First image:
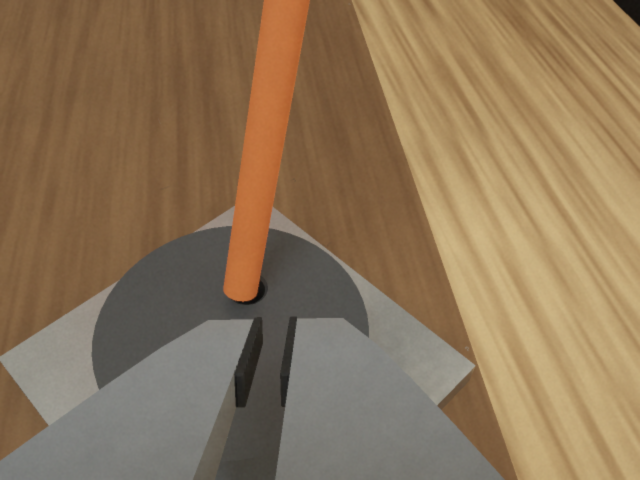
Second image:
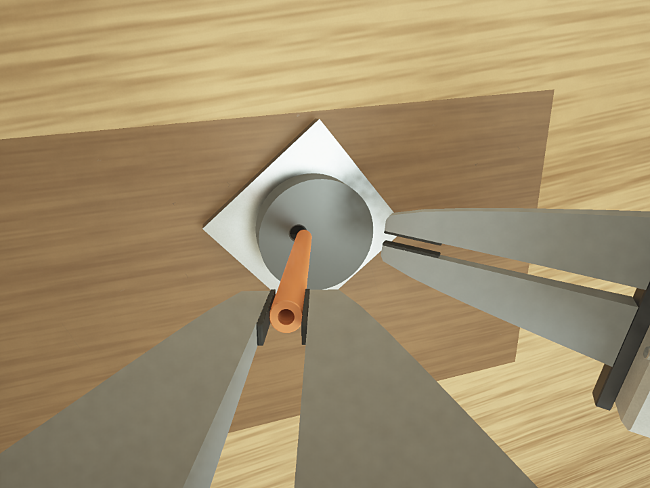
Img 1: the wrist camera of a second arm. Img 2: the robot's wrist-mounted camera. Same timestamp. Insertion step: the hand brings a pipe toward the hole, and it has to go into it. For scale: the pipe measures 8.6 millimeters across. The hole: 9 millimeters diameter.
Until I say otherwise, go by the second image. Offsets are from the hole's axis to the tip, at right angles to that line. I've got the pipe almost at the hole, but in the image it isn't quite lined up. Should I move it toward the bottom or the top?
top
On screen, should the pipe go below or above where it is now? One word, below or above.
above
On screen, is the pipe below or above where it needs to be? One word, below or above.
below
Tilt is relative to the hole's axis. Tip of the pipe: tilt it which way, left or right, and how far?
14.2° to the left
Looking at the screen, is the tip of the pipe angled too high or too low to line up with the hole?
Too low
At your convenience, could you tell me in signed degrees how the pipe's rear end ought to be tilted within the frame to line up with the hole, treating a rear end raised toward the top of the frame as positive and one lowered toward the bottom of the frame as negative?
-11.0°
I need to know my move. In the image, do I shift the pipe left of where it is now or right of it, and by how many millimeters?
Left of it, 3 mm
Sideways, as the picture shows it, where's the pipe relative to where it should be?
Too far right
